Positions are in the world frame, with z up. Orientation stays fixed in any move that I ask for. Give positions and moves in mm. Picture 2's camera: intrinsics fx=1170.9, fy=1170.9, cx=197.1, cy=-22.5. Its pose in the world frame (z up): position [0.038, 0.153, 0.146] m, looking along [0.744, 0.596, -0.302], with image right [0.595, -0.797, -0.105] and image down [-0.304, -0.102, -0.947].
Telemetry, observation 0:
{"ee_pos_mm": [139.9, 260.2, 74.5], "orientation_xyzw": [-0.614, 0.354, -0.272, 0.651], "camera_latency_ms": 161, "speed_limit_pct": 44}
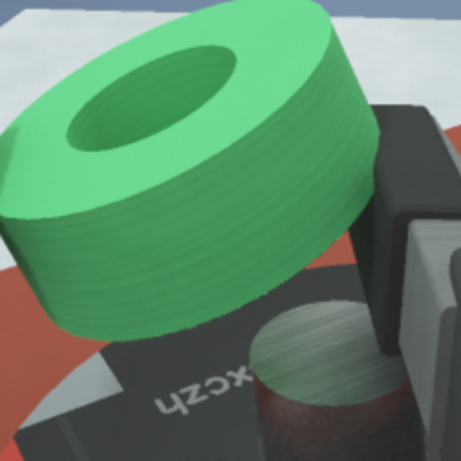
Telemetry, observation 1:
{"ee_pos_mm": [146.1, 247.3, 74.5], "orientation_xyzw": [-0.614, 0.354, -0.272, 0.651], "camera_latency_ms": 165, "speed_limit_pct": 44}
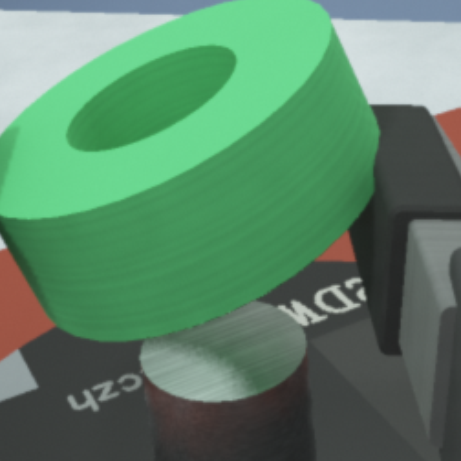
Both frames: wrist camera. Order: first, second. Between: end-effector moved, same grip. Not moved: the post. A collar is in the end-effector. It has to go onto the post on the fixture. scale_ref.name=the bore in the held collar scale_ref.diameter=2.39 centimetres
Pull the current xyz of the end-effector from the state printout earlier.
[146.1, 247.3, 74.5]

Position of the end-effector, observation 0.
[139.9, 260.2, 74.5]

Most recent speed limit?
44%

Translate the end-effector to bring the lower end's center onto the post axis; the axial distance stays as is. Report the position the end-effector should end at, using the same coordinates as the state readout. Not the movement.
[140.2, 242.9, 74.5]
